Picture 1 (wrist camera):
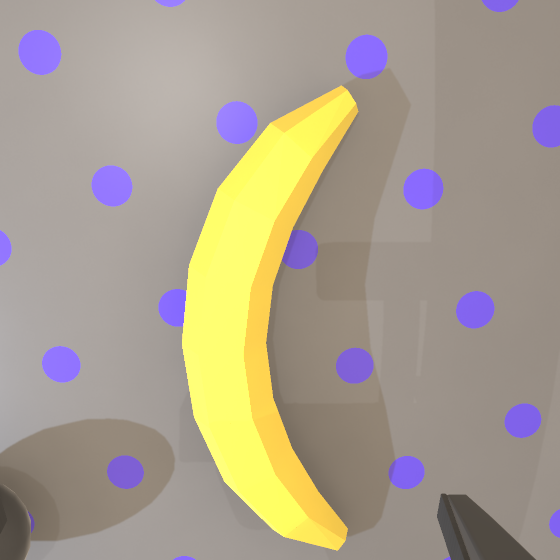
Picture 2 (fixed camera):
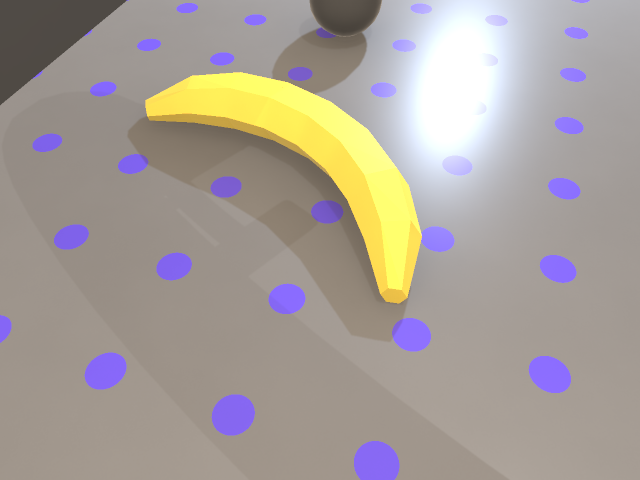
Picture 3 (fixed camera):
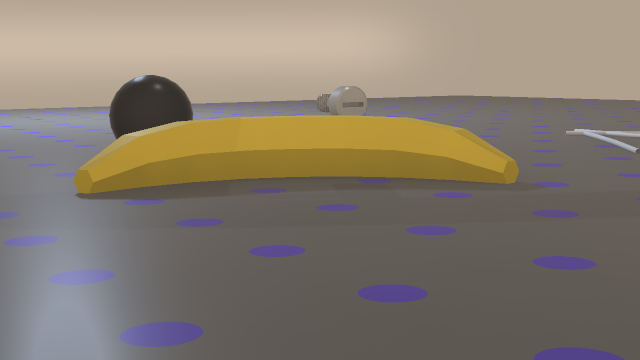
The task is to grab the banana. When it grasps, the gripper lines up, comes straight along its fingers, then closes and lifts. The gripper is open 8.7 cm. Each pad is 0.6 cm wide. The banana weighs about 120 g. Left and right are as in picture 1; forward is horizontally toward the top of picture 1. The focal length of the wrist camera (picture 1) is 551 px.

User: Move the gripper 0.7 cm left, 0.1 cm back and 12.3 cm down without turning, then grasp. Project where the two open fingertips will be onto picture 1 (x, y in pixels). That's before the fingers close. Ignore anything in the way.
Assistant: [128, 335] and [335, 334]

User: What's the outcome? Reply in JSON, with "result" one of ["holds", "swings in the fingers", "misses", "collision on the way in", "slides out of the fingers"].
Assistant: {"result": "holds"}

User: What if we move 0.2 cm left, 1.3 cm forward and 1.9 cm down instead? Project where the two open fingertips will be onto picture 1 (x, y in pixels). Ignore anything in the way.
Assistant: [30, 409] and [408, 406]

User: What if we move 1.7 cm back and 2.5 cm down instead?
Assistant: [58, 508] and [405, 505]

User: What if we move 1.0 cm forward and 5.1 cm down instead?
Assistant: [83, 370] and [386, 368]

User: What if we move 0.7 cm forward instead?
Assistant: [1, 476] and [440, 472]

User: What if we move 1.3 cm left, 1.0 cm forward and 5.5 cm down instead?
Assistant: [44, 367] and [339, 365]

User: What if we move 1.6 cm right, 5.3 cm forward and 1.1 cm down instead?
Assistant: [84, 237] and [513, 236]
